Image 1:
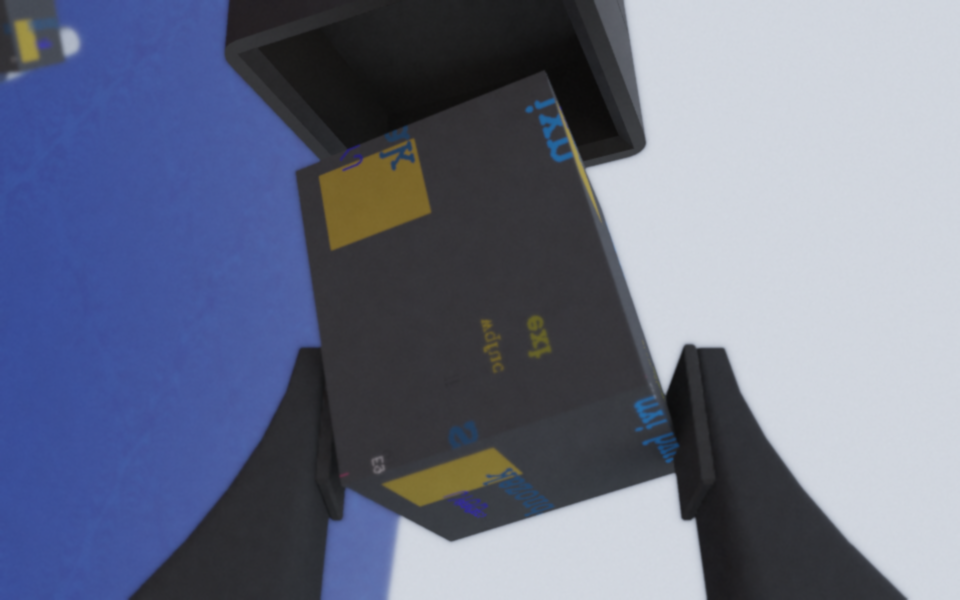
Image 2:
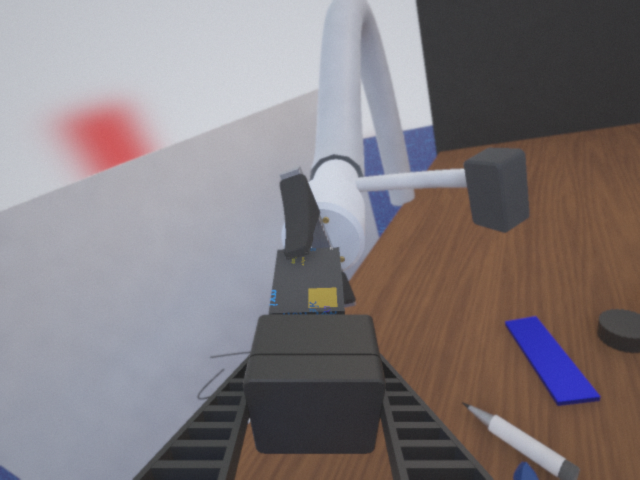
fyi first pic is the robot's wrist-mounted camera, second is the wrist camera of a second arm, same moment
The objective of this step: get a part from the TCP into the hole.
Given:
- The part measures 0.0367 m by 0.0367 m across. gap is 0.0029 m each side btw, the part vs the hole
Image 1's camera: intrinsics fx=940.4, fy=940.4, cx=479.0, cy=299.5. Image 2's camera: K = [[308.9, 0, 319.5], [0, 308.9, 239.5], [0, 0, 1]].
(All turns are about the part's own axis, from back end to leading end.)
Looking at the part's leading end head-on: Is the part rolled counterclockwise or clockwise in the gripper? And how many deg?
19° clockwise
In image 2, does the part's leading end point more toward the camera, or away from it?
Toward
